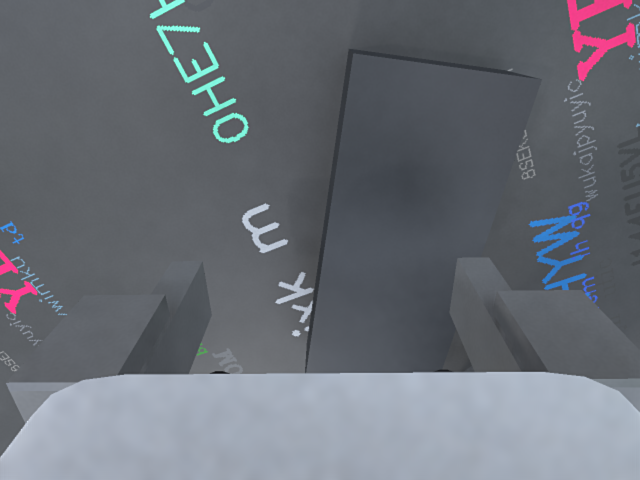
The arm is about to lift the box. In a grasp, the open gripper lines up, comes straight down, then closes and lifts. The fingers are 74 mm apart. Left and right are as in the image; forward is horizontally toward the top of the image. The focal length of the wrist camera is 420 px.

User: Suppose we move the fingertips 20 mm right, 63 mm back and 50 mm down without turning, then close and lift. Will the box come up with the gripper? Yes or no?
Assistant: Yes
